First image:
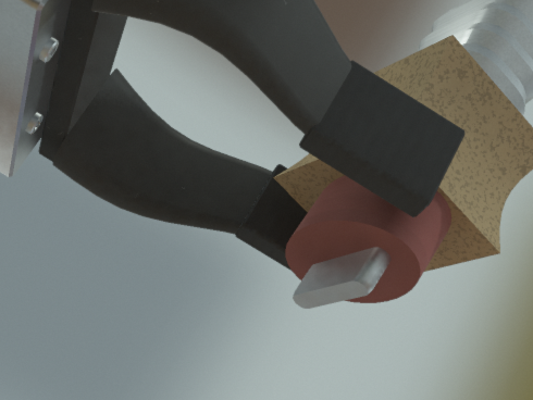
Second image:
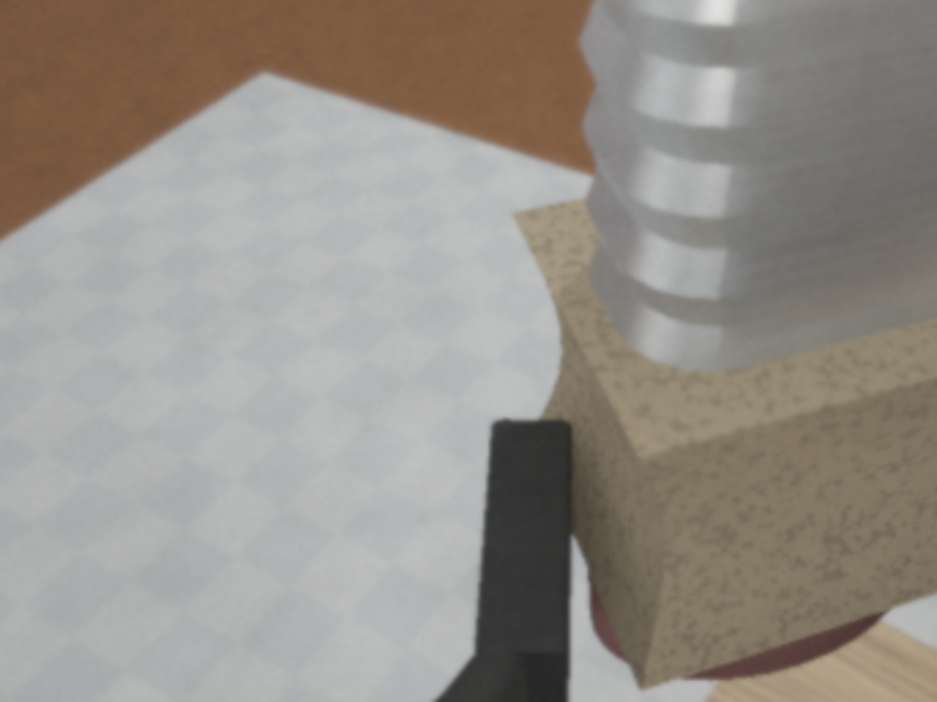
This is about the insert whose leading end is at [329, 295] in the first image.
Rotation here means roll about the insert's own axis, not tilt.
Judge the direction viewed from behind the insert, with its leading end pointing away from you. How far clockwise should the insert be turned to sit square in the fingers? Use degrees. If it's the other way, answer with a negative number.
18
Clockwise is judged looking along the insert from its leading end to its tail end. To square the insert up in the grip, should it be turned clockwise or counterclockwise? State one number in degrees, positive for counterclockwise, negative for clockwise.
18
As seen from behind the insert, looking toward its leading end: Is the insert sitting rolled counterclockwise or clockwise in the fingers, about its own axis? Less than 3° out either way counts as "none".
Counterclockwise
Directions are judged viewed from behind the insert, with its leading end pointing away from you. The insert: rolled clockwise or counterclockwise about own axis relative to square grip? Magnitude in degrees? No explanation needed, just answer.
18° counterclockwise
